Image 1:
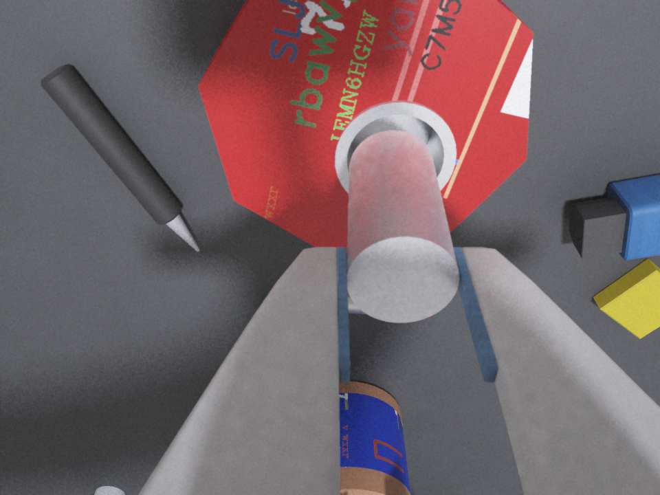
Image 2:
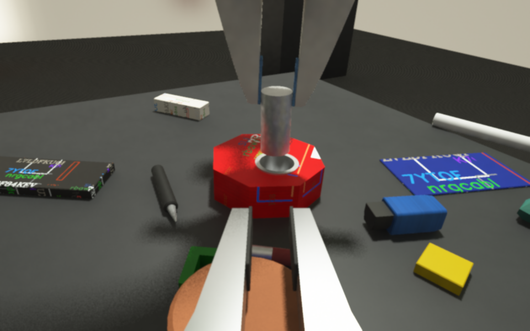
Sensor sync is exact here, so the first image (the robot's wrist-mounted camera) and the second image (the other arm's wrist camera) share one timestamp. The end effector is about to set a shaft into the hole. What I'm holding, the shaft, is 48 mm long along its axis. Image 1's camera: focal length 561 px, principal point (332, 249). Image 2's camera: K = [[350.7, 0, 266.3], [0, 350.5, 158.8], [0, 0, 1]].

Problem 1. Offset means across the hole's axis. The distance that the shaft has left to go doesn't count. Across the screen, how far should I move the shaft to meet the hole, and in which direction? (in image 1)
1.6 mm to the right

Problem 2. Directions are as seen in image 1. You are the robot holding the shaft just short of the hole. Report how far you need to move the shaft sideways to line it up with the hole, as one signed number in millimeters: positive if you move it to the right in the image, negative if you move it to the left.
+1.6 mm

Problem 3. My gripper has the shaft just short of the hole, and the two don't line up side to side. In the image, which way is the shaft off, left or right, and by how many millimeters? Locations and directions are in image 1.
Left, 1.6 mm

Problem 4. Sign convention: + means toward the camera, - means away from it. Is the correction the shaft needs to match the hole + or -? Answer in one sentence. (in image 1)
The correction is -.

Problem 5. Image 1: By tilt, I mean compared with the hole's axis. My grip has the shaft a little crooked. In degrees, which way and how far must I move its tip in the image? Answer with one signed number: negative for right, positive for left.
2.0°

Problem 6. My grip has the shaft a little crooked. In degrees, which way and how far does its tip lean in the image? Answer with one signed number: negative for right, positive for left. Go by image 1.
-2.0°
